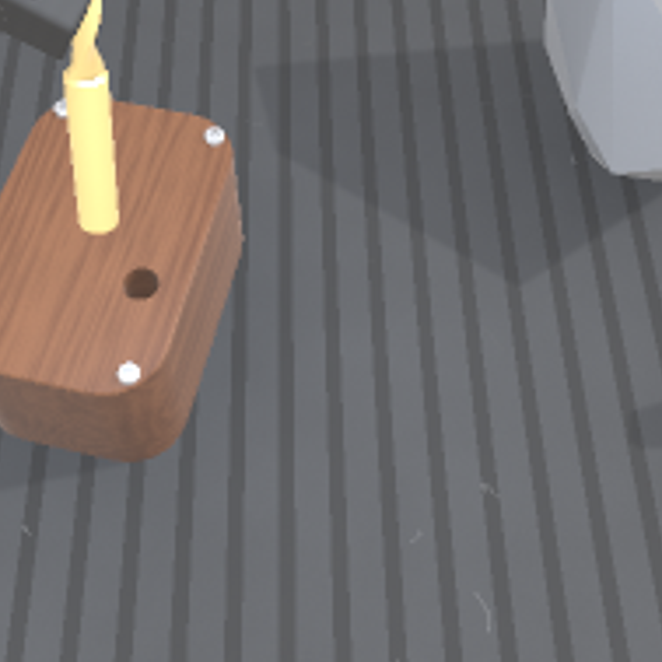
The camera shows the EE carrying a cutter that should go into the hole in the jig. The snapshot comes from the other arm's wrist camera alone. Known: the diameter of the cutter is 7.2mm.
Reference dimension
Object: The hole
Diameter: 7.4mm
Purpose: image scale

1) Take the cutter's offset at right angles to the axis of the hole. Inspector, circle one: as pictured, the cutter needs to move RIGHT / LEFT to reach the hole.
Right

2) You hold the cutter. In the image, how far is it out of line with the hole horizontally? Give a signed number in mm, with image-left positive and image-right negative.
+4.2 mm

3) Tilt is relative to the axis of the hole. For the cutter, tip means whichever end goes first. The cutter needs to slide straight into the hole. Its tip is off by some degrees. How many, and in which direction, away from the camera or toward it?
12 degrees, toward the camera.

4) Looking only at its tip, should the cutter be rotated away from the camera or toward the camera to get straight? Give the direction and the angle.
Away from the camera, 12°

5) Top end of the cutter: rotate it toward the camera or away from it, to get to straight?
Toward

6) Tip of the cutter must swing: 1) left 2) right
2

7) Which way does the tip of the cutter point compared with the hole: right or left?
Left

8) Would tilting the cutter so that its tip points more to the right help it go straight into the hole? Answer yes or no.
yes
